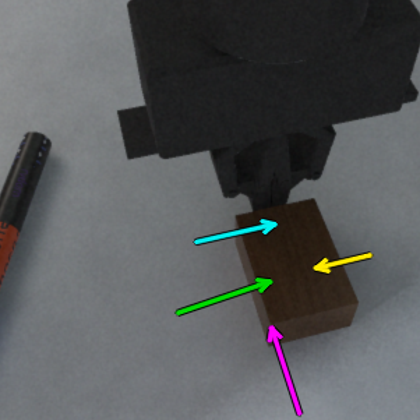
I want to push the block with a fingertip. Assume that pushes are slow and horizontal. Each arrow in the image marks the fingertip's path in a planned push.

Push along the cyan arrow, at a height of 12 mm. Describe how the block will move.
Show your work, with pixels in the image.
The push goes from (196, 241) to (274, 224).
In the image, it goes mostly right.
The center of mass is at (291, 270).
The push's line passes above the center of mass.
Pushing right, above the center of mass, turns it clockwise.
Answer: It slides, and turns clockwise by about 45° (seen from above).
